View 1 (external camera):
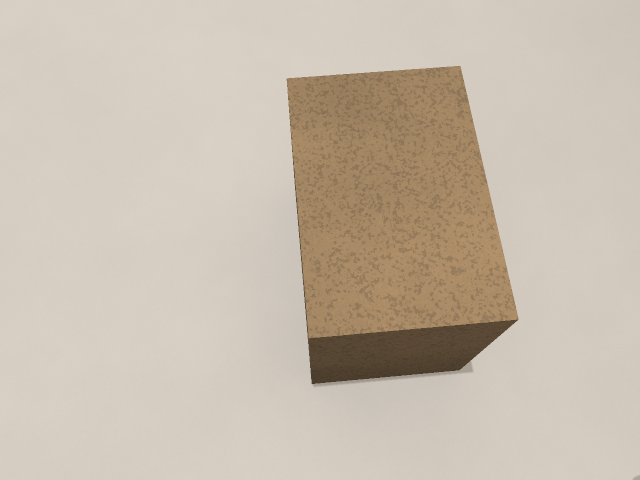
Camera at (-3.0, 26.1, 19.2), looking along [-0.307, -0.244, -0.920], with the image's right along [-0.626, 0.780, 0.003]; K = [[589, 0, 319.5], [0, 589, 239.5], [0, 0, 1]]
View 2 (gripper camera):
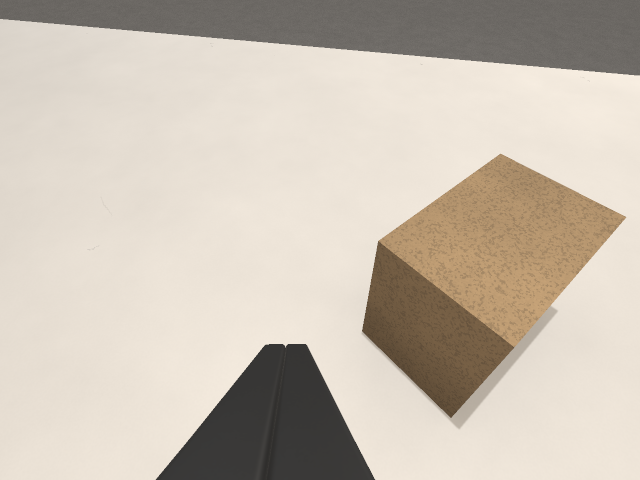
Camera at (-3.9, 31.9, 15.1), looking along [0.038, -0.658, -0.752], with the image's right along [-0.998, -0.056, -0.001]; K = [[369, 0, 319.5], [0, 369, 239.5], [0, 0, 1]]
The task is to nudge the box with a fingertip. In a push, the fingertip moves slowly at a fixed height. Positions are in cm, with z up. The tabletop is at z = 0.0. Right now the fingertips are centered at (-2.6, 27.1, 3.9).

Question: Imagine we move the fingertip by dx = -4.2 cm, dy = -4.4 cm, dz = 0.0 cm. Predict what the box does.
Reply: It slides, and turns clockwise by about 20° (seen from above).
